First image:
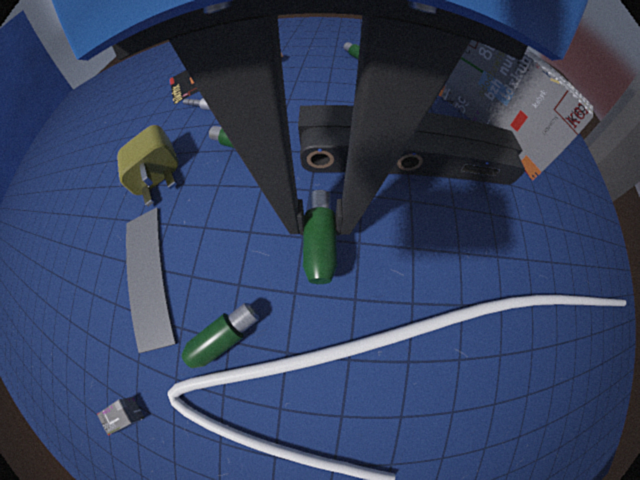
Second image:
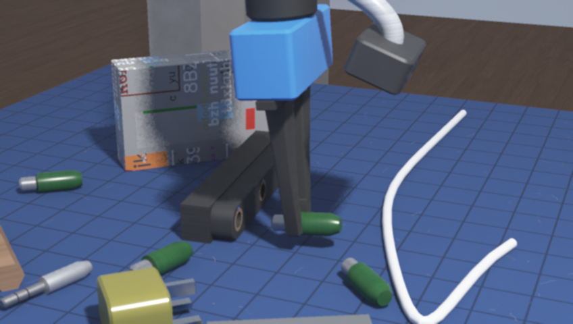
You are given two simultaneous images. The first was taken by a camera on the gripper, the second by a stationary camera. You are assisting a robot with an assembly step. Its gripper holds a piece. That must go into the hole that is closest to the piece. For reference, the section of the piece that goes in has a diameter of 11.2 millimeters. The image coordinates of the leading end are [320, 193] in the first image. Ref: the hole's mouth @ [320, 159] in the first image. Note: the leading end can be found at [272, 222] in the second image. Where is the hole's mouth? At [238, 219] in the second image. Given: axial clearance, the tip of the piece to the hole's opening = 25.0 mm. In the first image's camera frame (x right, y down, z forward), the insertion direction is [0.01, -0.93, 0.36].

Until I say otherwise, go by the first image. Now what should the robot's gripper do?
Tilt the piece's tail end 5° away from the viewer, pivoting on its leading end. Move the piece 1 mm away from the viewer. Then push it straight in.
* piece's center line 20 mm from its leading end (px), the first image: [320, 225]
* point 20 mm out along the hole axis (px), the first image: [320, 187]
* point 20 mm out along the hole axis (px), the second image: [265, 222]
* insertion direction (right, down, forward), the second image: [-0.96, -0.10, 0.26]
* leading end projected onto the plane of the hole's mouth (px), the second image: [238, 218]
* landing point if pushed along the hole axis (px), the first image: [320, 158]
